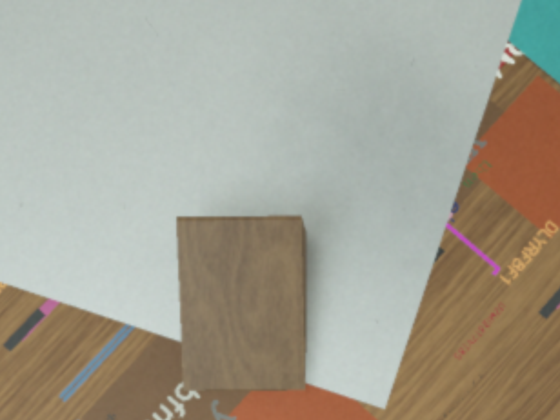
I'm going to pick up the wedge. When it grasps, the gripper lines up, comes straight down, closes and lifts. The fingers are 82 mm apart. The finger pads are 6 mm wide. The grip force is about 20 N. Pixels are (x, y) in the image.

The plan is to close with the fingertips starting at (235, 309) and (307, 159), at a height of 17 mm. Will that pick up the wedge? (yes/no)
no
